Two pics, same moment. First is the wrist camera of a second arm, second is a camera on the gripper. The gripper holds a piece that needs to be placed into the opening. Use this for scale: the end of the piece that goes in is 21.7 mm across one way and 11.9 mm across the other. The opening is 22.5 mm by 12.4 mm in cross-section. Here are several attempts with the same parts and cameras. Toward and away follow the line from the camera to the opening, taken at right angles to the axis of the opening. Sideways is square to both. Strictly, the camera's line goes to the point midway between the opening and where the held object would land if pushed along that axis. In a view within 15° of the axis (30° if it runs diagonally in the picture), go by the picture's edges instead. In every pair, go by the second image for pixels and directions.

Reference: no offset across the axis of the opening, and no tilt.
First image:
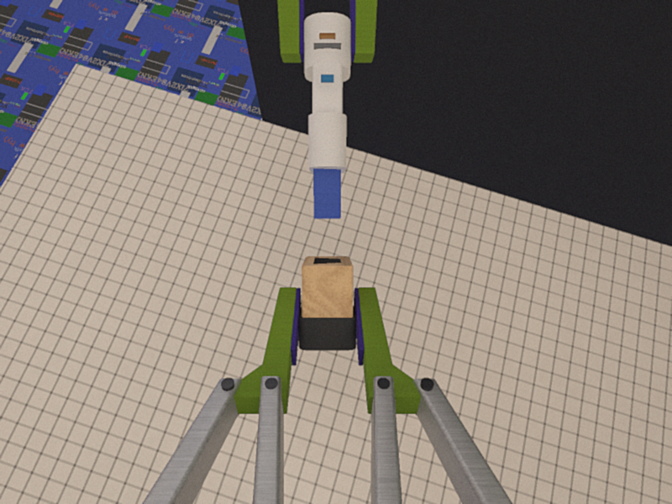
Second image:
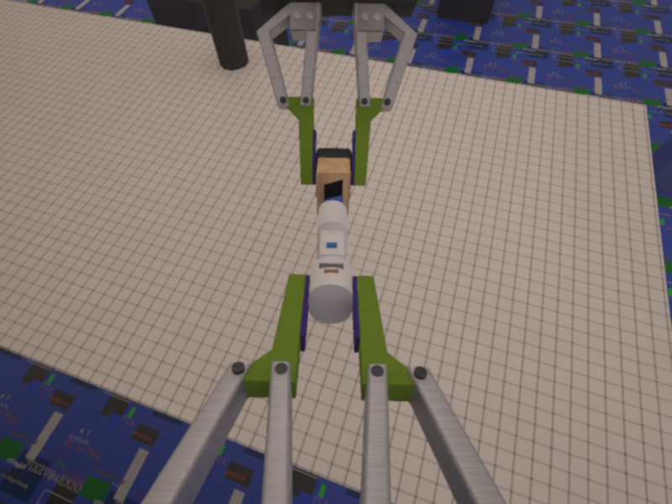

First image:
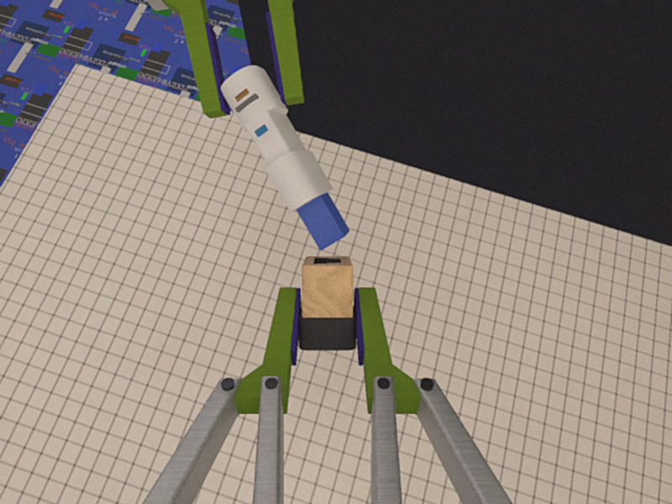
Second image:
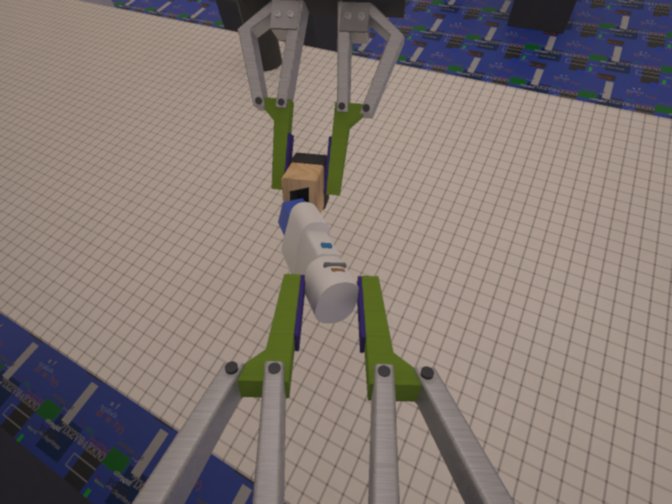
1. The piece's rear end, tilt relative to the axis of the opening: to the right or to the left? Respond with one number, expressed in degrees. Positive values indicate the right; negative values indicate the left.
28

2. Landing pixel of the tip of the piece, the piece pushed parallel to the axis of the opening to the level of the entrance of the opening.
[292, 205]

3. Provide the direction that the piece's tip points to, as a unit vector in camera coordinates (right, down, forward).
[-0.34, -0.57, 0.75]

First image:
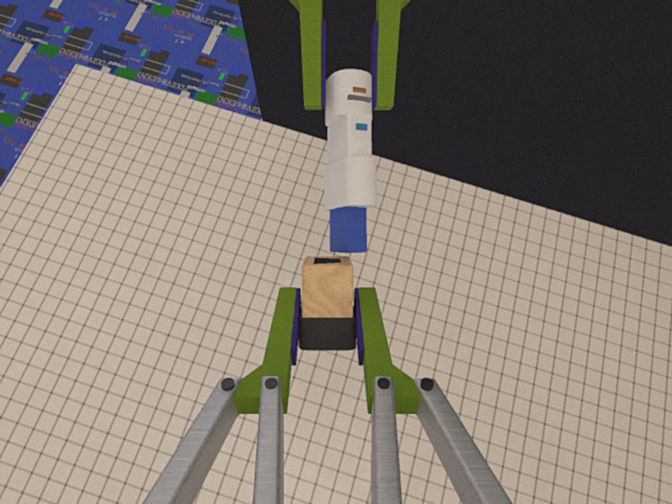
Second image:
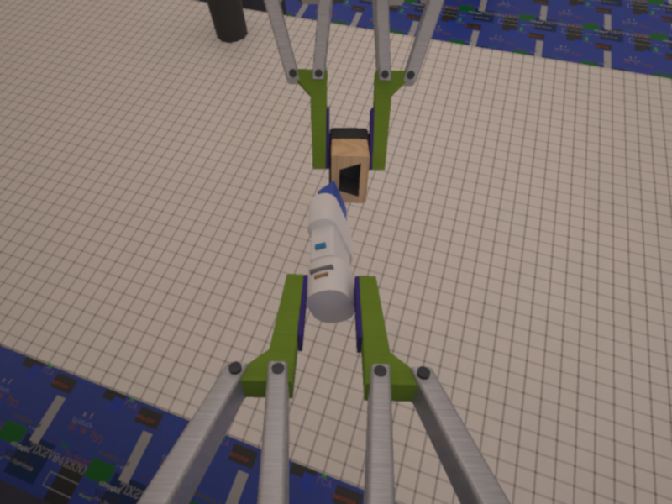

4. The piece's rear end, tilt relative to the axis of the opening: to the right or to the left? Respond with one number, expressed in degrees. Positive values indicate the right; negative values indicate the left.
0

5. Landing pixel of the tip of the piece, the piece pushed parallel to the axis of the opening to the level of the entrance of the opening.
[331, 194]

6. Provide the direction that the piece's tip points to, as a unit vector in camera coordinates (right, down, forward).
[0.01, -0.70, 0.71]

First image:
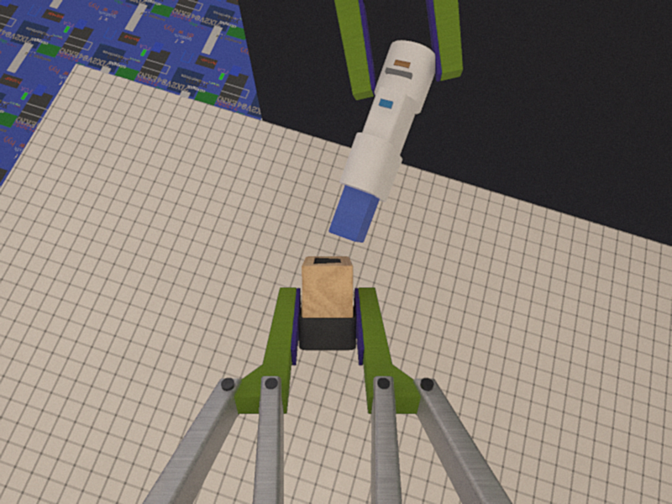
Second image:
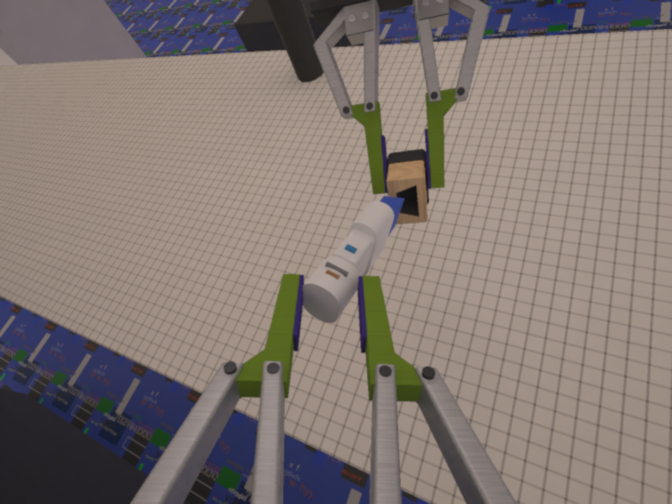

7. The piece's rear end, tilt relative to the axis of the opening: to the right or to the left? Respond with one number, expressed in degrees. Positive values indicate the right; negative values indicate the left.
-20

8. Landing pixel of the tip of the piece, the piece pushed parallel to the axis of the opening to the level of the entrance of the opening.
[391, 198]

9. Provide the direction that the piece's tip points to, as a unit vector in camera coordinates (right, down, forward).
[0.50, -0.59, 0.63]

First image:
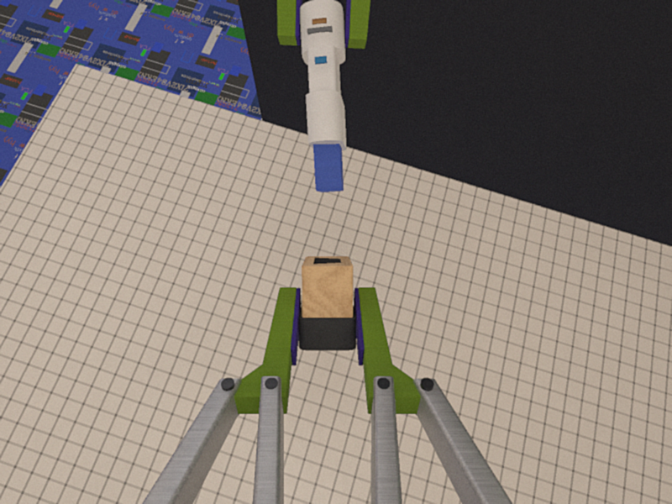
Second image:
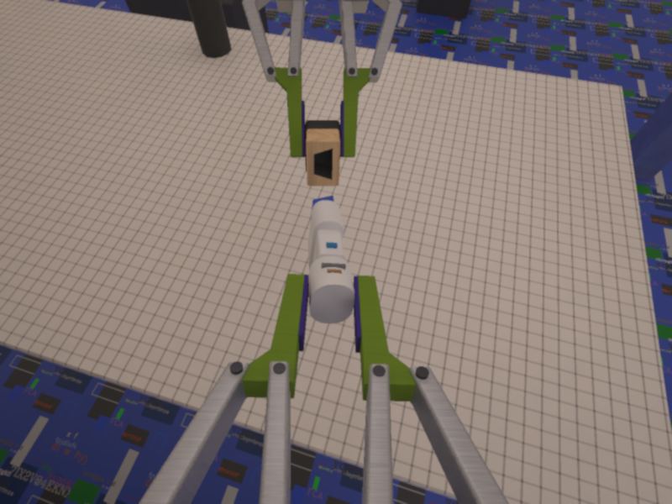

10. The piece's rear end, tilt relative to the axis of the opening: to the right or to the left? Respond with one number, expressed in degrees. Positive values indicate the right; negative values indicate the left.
3

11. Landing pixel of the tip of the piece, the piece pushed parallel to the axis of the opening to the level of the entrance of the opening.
[320, 185]

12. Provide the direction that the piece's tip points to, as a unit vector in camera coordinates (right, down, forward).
[-0.07, -0.60, 0.80]
